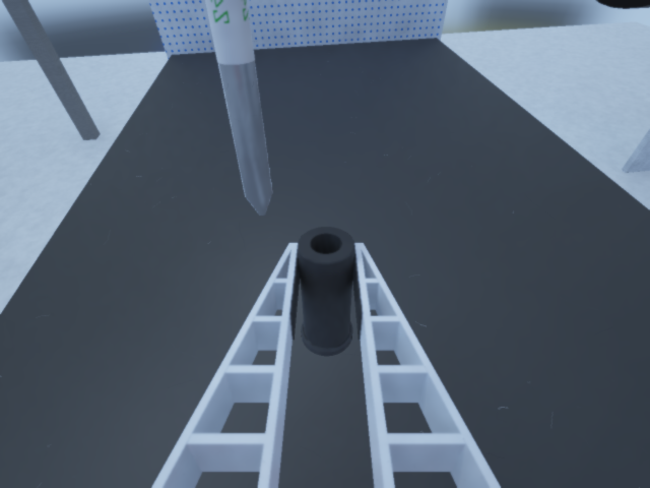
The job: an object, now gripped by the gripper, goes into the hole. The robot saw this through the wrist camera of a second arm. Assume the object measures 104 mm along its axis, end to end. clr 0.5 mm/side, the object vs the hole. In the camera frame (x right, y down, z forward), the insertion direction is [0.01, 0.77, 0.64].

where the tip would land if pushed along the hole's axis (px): [262, 216]
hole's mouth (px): [326, 243]
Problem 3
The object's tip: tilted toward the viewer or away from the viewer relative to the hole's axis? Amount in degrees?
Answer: away, 1°
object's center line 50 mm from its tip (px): [237, 66]
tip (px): [262, 213]
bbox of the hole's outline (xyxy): [310, 233, 342, 254]
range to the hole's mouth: 11.4 cm
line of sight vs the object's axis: 55°
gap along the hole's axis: 0.0011 m
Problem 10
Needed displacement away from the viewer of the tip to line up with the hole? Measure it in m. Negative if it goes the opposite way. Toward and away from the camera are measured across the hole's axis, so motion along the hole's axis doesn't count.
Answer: -0.0190
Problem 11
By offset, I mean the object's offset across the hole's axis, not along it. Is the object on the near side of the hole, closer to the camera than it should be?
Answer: No
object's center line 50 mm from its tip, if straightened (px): [238, 66]
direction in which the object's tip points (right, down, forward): [0.01, 0.76, 0.65]
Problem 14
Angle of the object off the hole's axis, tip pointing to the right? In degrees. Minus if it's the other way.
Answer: 0
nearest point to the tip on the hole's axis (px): [326, 240]
